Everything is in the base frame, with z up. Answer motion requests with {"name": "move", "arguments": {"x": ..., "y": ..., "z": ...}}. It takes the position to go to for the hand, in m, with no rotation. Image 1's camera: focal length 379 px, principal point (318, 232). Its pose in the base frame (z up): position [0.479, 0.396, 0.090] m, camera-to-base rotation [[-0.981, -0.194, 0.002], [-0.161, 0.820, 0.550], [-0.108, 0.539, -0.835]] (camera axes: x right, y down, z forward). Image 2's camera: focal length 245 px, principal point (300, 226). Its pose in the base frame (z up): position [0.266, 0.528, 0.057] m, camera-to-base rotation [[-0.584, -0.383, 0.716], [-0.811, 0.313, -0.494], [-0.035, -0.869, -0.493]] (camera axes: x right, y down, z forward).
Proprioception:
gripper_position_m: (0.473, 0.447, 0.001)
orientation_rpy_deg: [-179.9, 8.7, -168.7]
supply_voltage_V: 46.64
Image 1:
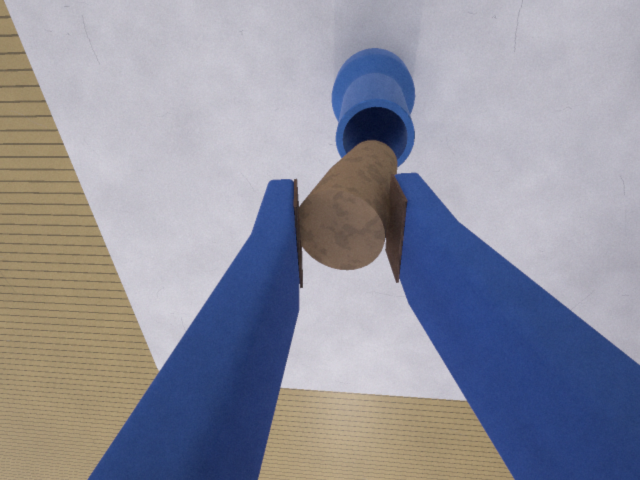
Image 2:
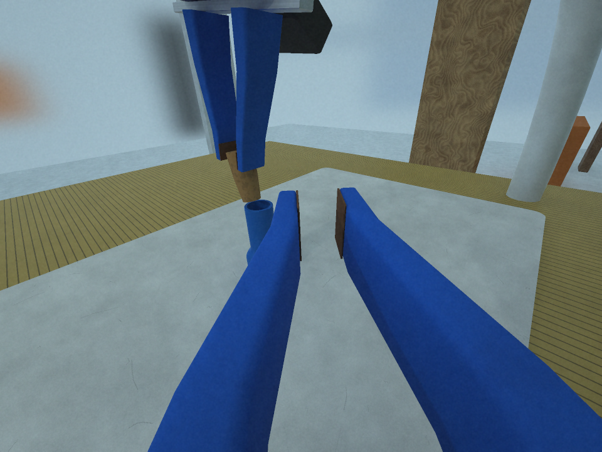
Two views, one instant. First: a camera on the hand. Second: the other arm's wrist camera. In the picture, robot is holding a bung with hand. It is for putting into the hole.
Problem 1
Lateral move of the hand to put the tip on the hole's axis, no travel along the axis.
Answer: {"name": "move", "arguments": {"x": 0.474, "y": 0.441, "z": 0.001}}
